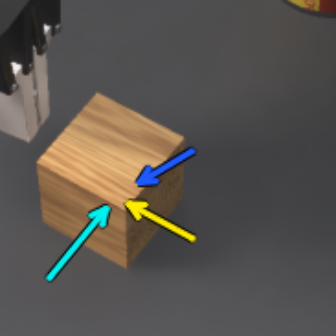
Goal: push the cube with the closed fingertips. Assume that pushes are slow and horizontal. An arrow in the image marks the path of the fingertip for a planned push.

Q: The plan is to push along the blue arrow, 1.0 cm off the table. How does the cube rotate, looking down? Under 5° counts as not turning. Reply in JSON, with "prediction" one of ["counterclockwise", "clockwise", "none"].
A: {"prediction": "none"}

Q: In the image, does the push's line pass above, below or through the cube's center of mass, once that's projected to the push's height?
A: Through it

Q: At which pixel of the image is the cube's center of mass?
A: (112, 180)

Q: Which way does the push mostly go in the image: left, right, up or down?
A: left
